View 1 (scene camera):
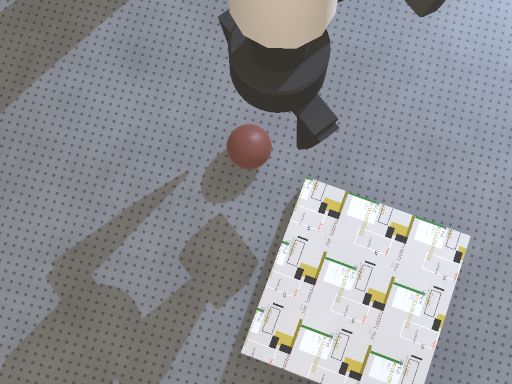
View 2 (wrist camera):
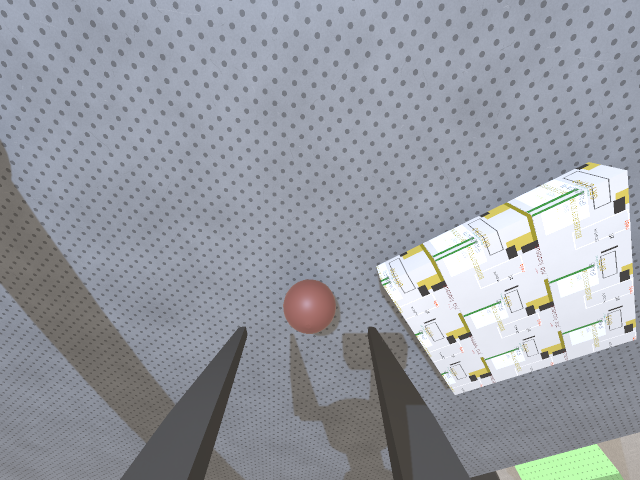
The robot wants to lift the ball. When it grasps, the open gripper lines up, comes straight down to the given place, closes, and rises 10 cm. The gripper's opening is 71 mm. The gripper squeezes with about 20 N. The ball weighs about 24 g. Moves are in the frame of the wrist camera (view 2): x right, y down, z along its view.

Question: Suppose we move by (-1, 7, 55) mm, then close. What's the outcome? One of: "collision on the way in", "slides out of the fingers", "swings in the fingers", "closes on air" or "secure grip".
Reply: secure grip

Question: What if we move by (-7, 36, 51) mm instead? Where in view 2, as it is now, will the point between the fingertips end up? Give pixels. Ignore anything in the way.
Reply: (301, 352)

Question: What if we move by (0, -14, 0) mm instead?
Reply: (307, 306)

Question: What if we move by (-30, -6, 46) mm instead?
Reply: (270, 301)

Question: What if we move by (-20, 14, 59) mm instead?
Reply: (286, 321)

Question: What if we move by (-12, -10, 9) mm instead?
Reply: (288, 309)

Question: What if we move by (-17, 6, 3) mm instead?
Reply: (279, 338)

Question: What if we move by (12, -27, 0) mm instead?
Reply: (326, 284)

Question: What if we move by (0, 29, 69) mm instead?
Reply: (311, 334)
